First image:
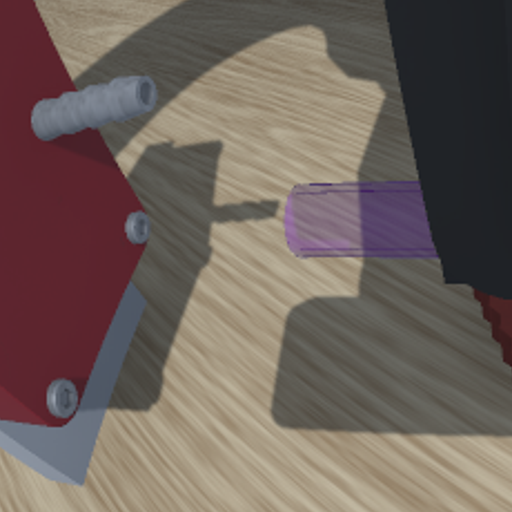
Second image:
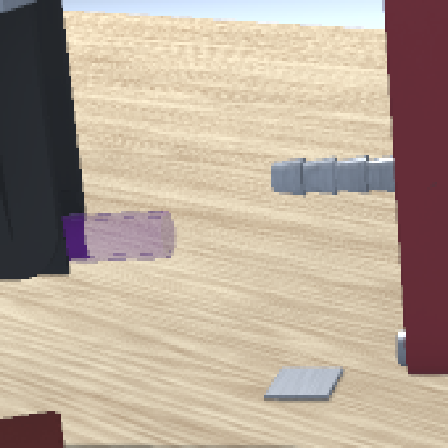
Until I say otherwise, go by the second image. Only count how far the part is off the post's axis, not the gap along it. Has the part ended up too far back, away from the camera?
Yes

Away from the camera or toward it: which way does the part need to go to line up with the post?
toward

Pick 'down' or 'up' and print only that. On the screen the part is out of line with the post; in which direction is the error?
down

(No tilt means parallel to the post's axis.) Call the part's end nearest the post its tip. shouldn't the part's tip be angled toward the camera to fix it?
no

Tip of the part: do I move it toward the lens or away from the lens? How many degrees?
Away from the lens, 1.9°
